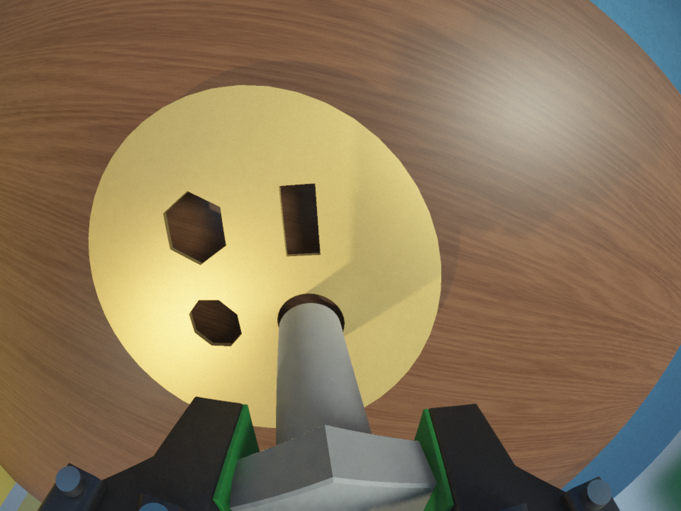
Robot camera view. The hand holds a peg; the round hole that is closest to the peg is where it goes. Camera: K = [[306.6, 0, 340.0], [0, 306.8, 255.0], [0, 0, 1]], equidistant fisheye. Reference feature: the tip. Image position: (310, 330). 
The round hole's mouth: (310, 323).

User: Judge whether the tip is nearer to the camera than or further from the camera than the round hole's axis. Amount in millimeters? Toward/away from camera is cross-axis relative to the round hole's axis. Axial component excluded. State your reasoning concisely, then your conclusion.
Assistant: Tip at (310, 330), round hole at (310, 323)
Gap along the axis ≈ 2.4 mm
Pushed straight in, it lands at (310, 325)
Its miss has a component of 2.2 px further from the camera
Scale that way ≈ 2.75 px/mm
Offset = 2.2 / 2.75 = 0.8 mm
=> further, 0.8 mm
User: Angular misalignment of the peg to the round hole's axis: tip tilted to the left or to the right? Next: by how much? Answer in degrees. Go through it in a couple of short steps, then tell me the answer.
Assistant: Tip at (310, 330)
50 mm back along its center line: (330, 485)
If it were straight, that would be at (285, 485)
The difference has a component of 44.3 px to the right
At about 5.89 px/mm, that's 44.3 / 5.89 = 7.5 mm
Its rear end leans asin(7.5 / 50) = 9° that way, so its tip points to the left
=> left, 9°
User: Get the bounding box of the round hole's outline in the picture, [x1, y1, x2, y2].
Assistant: [277, 293, 344, 350]
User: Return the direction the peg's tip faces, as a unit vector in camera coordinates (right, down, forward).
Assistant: [-0.15, -0.34, 0.93]
